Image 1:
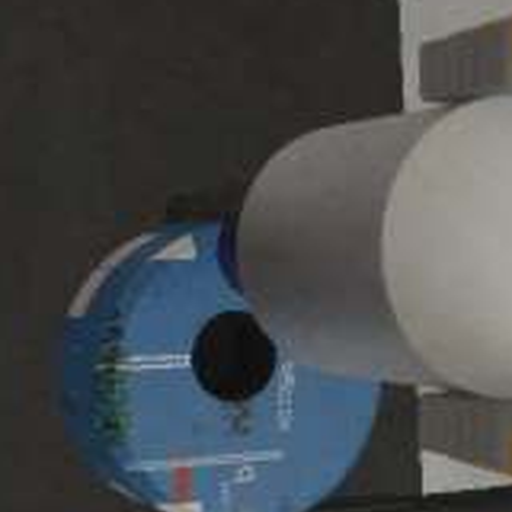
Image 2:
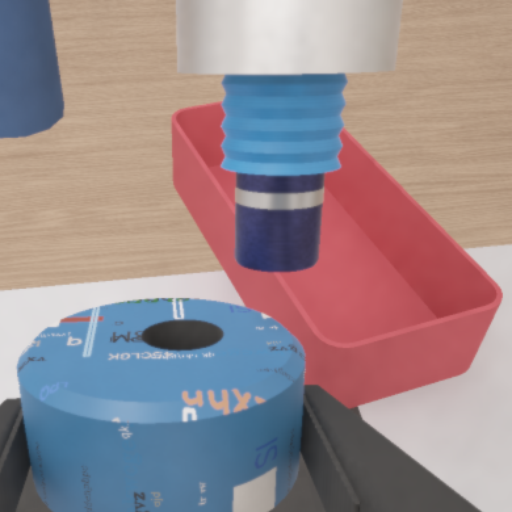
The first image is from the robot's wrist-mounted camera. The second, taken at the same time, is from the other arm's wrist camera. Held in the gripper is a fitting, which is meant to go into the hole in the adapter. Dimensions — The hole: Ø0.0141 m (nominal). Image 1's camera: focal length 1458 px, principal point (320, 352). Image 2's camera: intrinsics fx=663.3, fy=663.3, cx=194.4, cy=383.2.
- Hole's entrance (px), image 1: (235, 356)
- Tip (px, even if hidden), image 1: (258, 251)
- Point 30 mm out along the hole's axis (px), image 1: (323, 370)
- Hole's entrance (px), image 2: (182, 334)
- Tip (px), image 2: (276, 260)
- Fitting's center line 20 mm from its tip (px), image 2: (281, 131)
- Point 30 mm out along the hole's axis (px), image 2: (176, 148)
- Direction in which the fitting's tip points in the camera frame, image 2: [0.01, 0.90, 0.44]
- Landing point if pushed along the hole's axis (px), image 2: (273, 328)
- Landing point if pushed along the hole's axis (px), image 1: (226, 251)
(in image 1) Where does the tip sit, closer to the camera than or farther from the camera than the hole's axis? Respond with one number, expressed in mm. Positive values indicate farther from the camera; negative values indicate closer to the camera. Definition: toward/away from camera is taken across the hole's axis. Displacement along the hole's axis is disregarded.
-3
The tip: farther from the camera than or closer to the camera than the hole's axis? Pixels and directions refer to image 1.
Closer
